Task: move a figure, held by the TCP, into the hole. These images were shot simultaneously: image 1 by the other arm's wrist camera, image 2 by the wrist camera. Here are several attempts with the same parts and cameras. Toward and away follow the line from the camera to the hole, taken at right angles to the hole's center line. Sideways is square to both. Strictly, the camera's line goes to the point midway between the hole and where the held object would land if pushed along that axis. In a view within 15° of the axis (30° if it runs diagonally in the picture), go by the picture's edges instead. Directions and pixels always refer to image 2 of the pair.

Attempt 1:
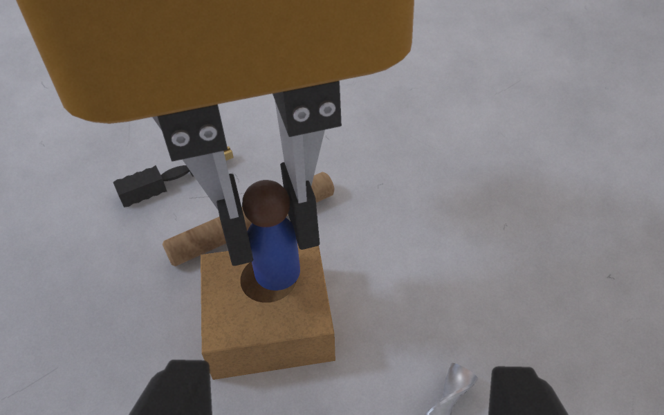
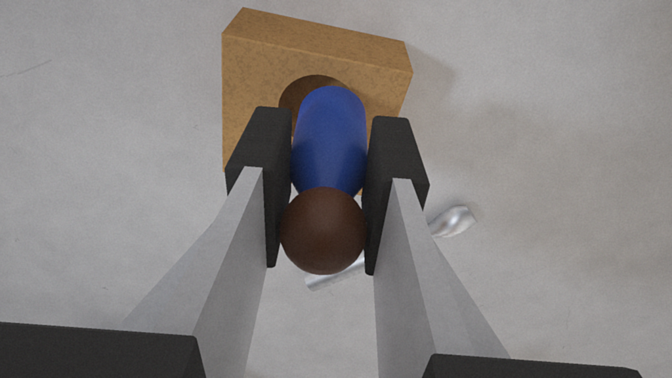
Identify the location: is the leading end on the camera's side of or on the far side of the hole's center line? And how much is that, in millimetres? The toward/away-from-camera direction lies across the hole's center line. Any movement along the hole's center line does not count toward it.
0.8 mm to the camera's side

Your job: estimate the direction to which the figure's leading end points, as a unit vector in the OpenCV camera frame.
[0.04, -0.65, 0.76]

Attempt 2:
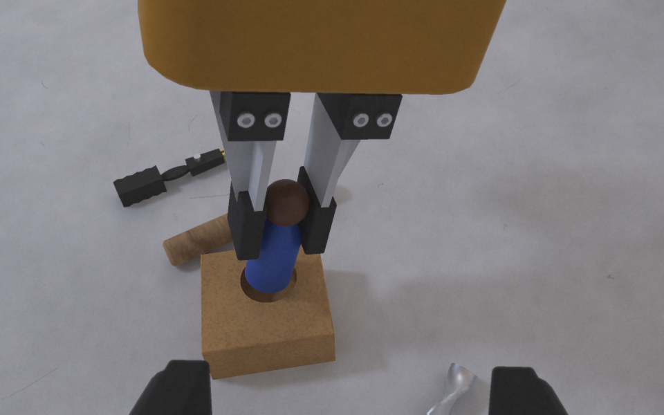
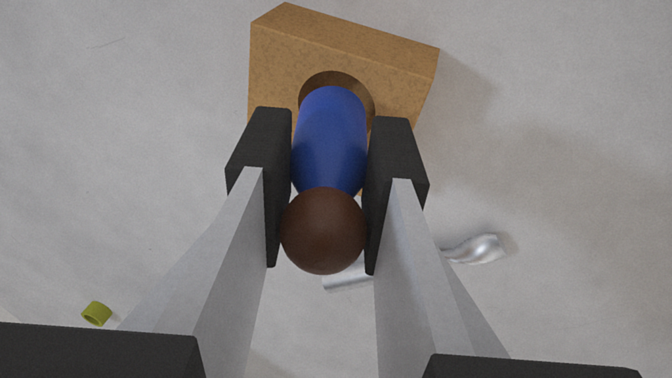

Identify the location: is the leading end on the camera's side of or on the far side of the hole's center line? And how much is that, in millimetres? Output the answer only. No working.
0.3 mm to the far side

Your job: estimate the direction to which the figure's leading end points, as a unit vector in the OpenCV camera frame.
[0.04, -0.65, 0.76]

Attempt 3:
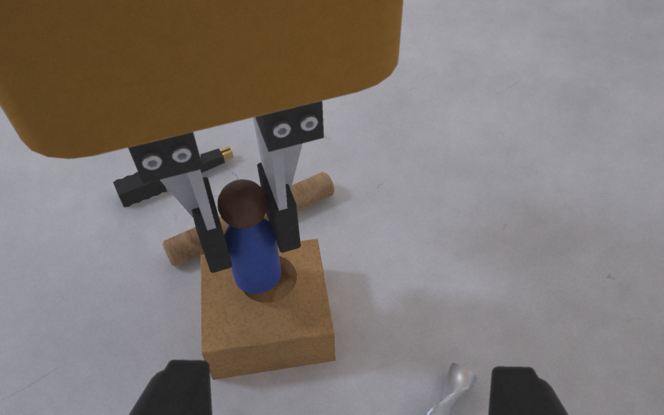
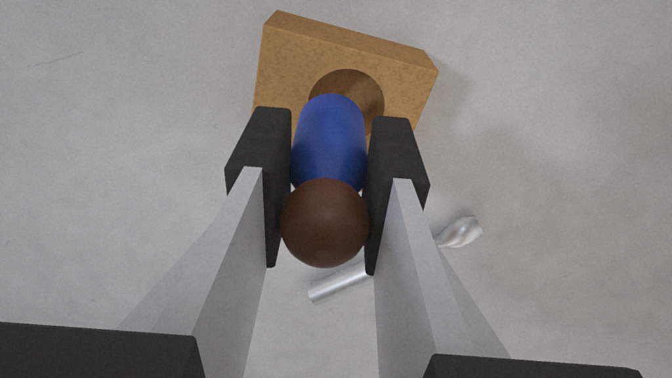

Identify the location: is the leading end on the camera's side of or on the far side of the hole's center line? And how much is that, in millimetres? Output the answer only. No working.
2.0 mm to the far side

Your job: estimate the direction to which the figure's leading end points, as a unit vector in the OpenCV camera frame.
[0.03, -0.56, 0.83]

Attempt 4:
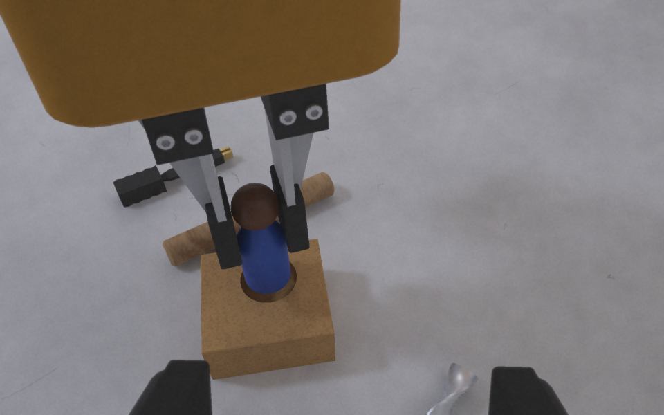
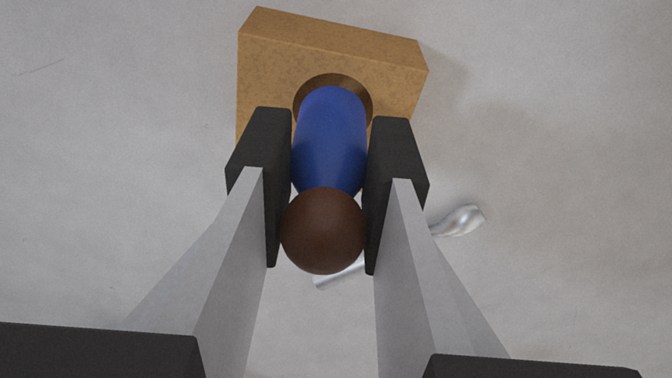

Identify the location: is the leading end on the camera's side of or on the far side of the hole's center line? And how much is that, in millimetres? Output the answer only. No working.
0.0 mm

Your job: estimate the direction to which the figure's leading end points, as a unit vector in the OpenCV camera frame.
[0.04, -0.65, 0.76]

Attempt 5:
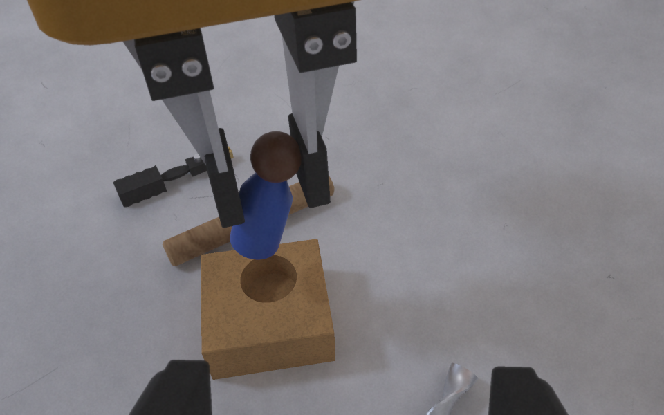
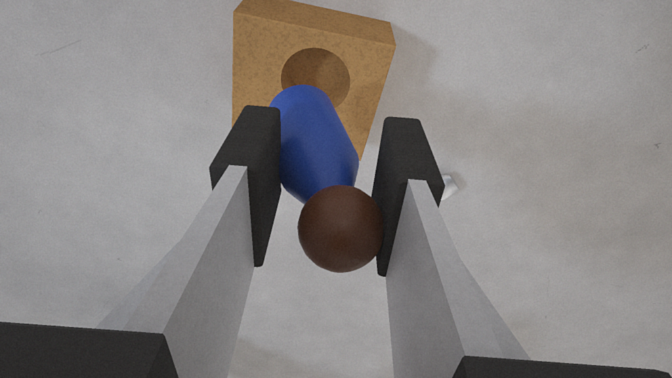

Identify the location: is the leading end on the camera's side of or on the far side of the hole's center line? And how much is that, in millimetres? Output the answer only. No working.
1.2 mm to the camera's side

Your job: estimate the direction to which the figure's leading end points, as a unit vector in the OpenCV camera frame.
[-0.25, -0.64, 0.72]

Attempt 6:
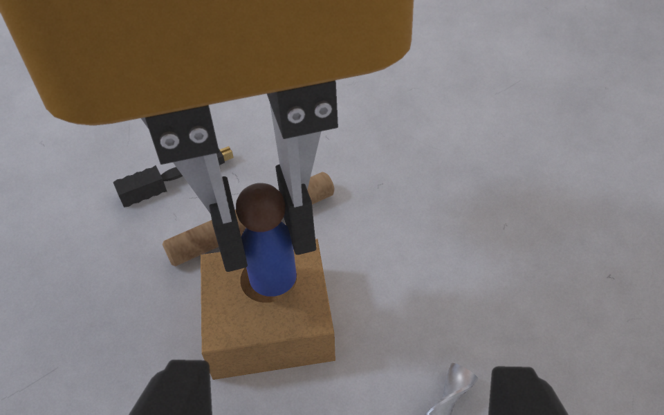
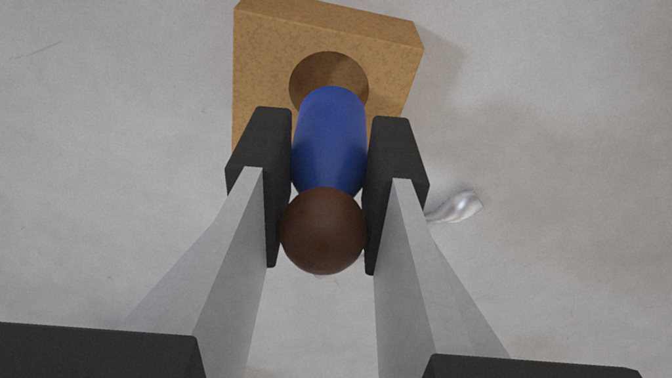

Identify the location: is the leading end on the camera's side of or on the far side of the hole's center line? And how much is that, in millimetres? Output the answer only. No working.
4.4 mm to the far side

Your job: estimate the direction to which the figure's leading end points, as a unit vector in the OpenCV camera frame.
[0.04, -0.65, 0.76]
